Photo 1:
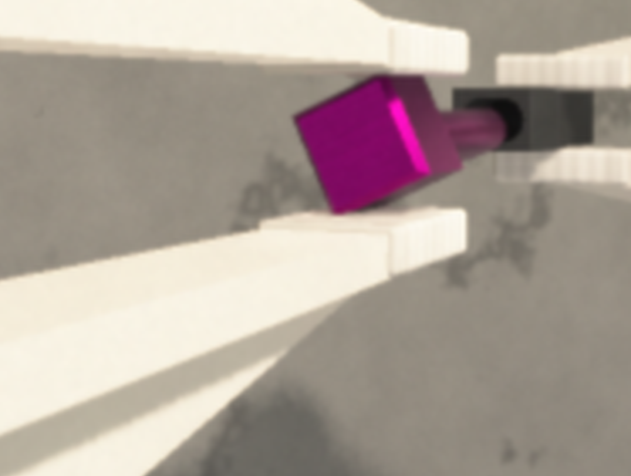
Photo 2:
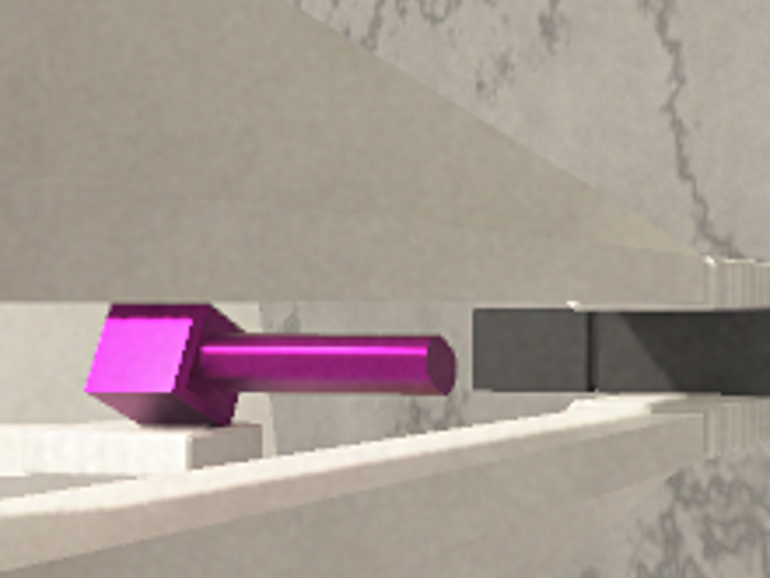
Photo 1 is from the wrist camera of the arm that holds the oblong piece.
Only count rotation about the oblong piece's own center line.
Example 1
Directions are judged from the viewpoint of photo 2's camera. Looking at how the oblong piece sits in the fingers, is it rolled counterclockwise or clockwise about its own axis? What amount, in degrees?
clockwise, 25°
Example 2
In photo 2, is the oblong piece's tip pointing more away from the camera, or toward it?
toward
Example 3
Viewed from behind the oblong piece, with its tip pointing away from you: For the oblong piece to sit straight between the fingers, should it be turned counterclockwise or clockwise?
clockwise
